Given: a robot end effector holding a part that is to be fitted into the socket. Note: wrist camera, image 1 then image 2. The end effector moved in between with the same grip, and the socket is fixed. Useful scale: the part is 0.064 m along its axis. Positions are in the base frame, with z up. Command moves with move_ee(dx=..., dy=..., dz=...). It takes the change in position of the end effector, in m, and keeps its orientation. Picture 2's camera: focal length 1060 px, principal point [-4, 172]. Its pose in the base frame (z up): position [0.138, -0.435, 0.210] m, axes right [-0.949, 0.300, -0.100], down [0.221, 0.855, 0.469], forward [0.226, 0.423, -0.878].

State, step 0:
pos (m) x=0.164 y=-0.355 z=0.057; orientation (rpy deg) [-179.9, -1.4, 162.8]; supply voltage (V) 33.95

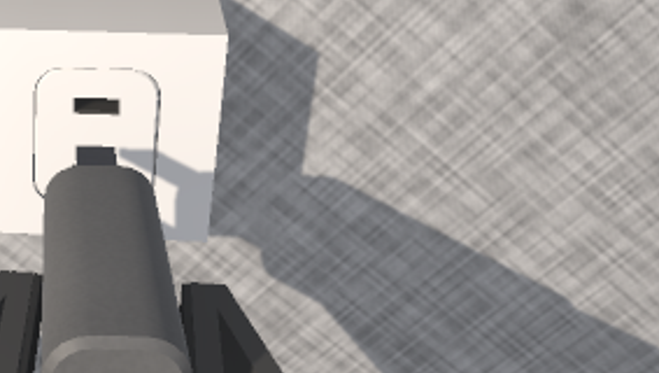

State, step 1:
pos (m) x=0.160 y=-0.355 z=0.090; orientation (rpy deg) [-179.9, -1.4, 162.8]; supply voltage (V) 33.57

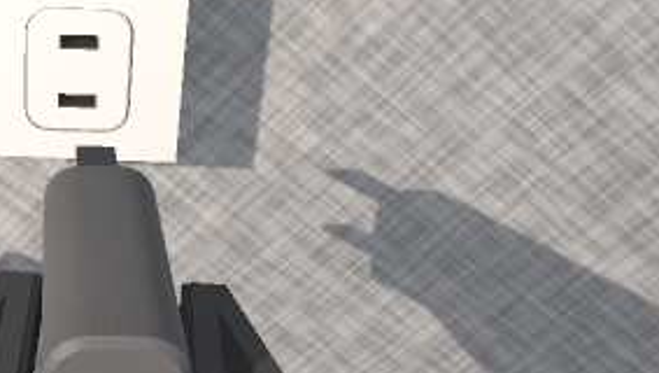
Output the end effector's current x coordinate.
0.160
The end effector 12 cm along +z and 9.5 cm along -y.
move_ee(dx=0.000, dy=-0.095, dz=0.120)
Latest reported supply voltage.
33.57 V
